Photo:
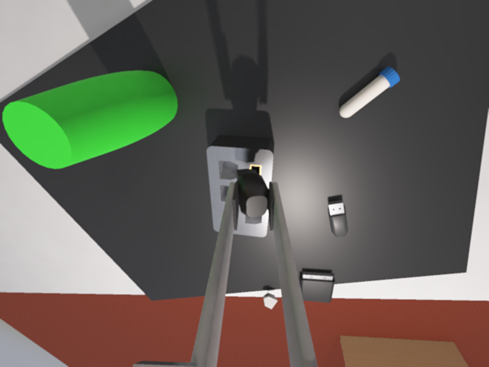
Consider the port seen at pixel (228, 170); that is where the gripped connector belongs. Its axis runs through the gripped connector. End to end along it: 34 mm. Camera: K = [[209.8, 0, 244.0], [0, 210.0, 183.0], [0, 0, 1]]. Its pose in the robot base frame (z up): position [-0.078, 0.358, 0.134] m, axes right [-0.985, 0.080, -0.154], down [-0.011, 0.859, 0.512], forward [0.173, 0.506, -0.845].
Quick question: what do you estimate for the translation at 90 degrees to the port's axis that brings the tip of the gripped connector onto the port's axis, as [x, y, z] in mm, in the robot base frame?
[16.1, 2.1, 0.0]

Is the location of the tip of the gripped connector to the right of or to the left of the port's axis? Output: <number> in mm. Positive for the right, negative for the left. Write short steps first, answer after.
Tip at (246, 177), port at (228, 170)
Gap along the axis ≈ 14.7 mm
Pushed straight in, it lands at (249, 168)
Its miss has a component of 18.3 px to the right
Scale that way ≈ 1.32 px/mm
Offset = 18.3 / 1.32 = 13.9 mm
So: +13.9

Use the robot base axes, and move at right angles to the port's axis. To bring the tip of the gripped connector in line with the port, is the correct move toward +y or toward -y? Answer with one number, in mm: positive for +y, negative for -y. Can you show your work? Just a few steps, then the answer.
Move to the right ≈ -13.9 mm, along [-0.91, 0.41, 0.00]
Move away from the viewer ≈ 8.6 mm, along [0.41, 0.91, 0.00]
y: -13.9 × 0.41 + 8.6 × 0.91 = 2.1 mm
So: +2.1

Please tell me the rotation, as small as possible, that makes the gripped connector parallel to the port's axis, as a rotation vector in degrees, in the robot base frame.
[0, 18, 0]

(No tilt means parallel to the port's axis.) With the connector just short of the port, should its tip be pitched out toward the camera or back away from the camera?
Out toward the camera

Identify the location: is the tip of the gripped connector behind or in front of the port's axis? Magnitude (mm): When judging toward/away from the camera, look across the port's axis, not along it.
in front, 8.6 mm

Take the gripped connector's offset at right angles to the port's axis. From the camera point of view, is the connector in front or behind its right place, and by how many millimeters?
In front, 8.6 mm

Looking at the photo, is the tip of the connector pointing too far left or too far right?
It's pointing too far left.

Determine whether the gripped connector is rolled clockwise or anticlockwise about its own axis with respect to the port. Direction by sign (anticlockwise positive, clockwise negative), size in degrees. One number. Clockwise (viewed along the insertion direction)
+2

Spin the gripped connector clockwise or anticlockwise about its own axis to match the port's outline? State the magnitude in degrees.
clockwise, 2 deg

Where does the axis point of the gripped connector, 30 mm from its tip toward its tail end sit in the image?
(255, 202)

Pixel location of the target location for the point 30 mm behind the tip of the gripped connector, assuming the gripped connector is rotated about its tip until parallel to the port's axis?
(238, 203)
